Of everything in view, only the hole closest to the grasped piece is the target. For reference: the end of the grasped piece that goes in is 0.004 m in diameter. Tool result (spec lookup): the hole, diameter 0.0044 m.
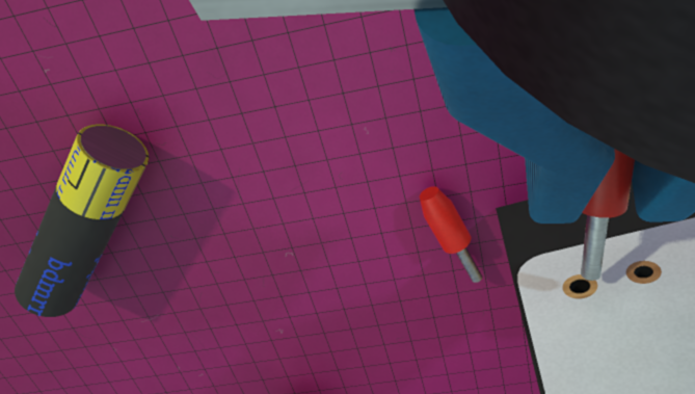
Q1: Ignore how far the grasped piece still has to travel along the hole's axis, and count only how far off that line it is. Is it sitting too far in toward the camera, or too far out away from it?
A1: Too far in toward the camera
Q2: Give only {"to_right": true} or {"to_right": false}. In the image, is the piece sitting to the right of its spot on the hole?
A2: {"to_right": true}
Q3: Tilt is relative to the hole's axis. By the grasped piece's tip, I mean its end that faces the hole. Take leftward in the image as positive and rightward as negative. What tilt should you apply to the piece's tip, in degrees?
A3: -15°
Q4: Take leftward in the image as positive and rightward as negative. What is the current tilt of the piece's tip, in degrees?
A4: 15°
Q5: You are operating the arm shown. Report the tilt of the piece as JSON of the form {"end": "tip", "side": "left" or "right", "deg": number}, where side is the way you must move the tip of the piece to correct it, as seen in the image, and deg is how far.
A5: {"end": "tip", "side": "right", "deg": 15}
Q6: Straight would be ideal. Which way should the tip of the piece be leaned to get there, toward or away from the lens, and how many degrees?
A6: Away from the lens, 4°
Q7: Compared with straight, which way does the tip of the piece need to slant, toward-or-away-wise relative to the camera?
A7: Away from the camera
